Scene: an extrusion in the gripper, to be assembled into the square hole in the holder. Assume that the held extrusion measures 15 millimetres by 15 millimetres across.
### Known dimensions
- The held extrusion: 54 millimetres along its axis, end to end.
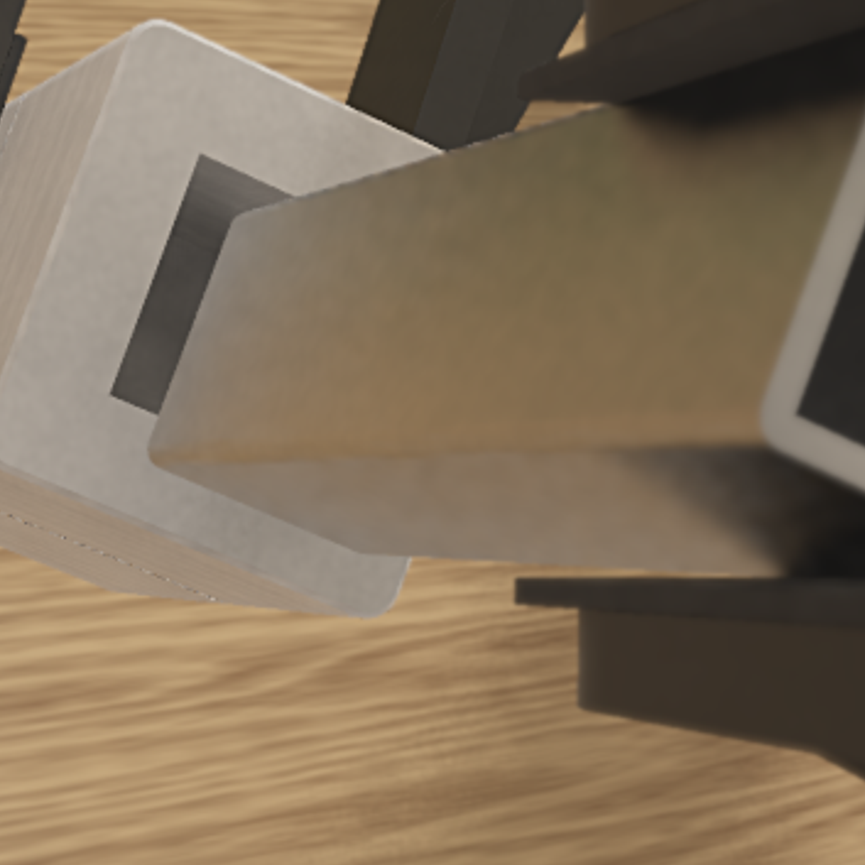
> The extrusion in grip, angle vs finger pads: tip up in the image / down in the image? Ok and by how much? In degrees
Up, 1°

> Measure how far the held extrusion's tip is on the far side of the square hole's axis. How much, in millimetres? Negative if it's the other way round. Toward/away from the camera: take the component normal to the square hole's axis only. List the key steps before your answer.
Tip at (307, 384), square hole at (267, 323)
Gap along the axis ≈ 9.3 mm
Pushed straight in, it lands at (241, 393)
Its miss has a component of 35.8 px closer to the camera
Scale that way ≈ 15.74 px/mm
Offset = 35.8 / 15.74 = 2.3 mm
=> -2.3

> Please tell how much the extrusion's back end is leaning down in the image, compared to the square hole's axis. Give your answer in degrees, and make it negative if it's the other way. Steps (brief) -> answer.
Tip at (307, 384)
30 mm back along its center line: (609, 352)
If it were straight, that would be at (604, 347)
The difference has a component of 5.7 px down in the image
At about 23.57 px/mm, that's 5.7 / 23.57 = 0.2 mm
Its back end leans asin(0.2 / 30) = 0° that way
=> 0

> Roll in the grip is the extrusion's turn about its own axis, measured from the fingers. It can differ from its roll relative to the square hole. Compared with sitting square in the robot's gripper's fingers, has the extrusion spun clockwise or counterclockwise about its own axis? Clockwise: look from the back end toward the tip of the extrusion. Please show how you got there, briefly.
Across its tip, its midline runs from (260, 511) to (354, 259)
Square in the fingers, that would run from (305, 520) to (309, 248)
So it's rolled about 21° clockwise
=> Clockwise

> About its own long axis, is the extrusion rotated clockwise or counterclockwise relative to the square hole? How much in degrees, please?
0°
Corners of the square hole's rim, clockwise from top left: (199, 152), (421, 254), (334, 490), (109, 395)
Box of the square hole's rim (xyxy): [109, 152, 421, 490]
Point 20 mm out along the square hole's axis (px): (426, 292)
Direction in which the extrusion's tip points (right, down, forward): [-0.24, -0.04, 0.97]
